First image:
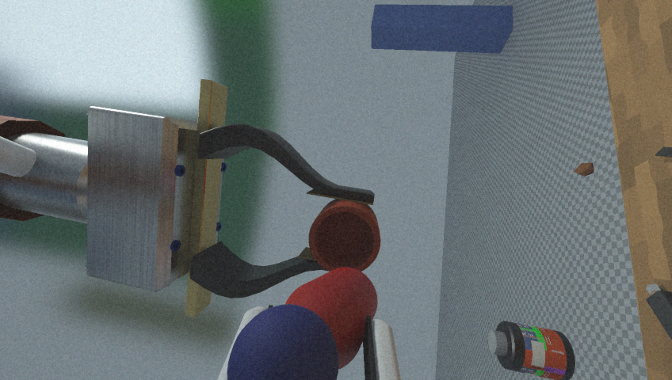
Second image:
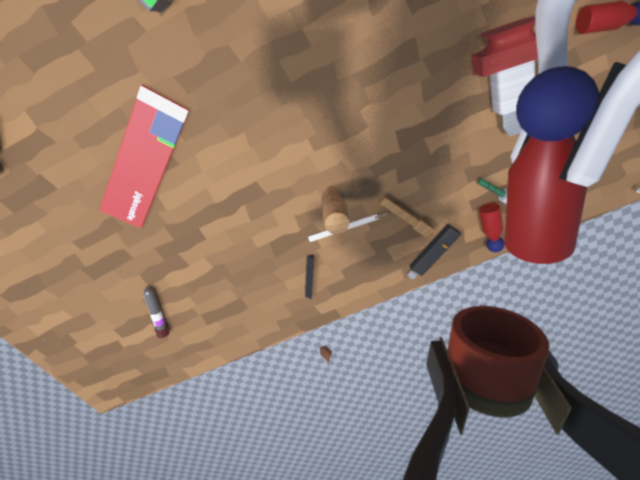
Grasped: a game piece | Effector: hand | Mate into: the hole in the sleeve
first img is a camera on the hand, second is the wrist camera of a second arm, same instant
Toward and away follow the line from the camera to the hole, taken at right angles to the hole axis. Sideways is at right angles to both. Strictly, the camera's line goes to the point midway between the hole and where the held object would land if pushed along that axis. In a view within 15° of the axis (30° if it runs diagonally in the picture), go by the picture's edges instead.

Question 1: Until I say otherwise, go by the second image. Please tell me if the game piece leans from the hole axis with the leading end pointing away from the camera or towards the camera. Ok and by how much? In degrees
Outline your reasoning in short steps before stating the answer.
If it were straight, the game piece would be seen about 68° from end-on
It's seen about 50° from end-on
Its tail end leans 68 - 50 = 18° towards the camera, so its leading end points away from the camera
So: Away, 18°
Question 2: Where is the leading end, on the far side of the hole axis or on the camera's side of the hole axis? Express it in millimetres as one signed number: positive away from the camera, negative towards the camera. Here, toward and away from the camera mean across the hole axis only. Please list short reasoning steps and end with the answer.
The second image: leading end at [538, 244], hole at [499, 331]
The first image: leading end at [346, 298], hole at [344, 241]
Let g be the gap along the axis, d the offset away from the second image's camera, and s the offset to the right in the second image
s ≈ 4.6 mm
In the second image it looks 28.4 mm out along the axis: 0.82 g + 0.57 d - 0.01 s = 28.4
In the first image it looks 4.6 mm across the axis (right is positive): 0.89 d - 0.46 s = 4.6
Solving: g = 29.4 mm, d = 7.5 mm
So: 7.5
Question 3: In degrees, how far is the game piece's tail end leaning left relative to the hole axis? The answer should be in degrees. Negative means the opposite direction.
6
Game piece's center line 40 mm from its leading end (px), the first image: [293, 353]
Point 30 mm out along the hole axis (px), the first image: [336, 272]
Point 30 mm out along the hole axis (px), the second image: [519, 248]
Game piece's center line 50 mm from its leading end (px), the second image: [559, 75]
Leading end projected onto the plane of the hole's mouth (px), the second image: [517, 323]
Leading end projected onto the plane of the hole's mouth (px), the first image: [351, 261]
